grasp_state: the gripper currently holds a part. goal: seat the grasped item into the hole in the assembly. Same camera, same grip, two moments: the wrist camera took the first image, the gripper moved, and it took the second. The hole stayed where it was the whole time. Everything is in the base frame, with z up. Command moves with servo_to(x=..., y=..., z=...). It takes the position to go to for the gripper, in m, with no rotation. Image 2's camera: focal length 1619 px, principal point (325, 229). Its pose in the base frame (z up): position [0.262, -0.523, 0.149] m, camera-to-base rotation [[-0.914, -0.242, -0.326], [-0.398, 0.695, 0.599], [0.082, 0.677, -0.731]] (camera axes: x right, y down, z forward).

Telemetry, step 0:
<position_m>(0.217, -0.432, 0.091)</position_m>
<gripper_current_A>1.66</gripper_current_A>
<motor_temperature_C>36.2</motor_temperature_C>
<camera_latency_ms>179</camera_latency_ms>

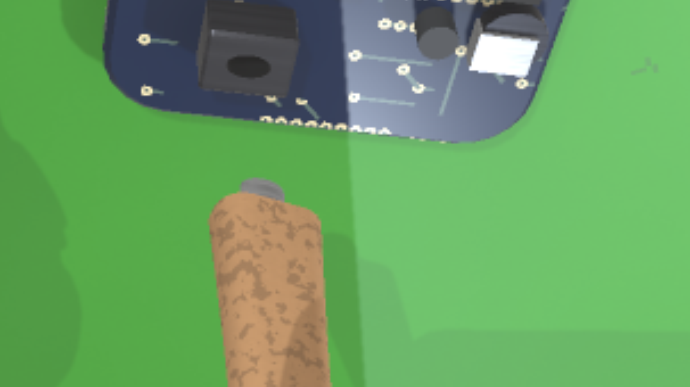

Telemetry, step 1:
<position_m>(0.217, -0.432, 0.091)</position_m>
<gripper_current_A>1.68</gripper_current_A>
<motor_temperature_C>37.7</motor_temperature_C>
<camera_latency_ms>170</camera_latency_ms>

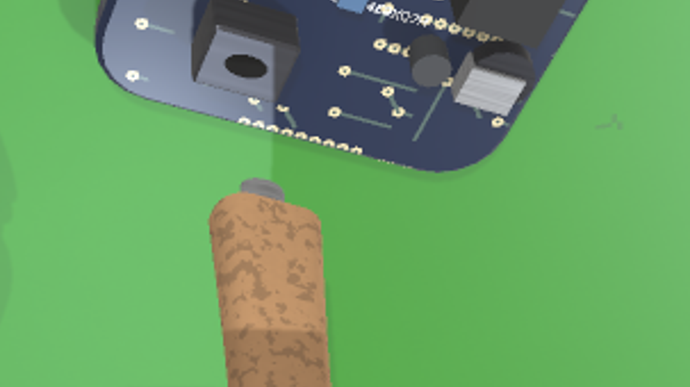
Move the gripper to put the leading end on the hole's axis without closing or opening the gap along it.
servo_to(x=0.217, y=-0.430, z=0.091)
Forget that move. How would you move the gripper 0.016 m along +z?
servo_to(x=0.217, y=-0.432, z=0.107)
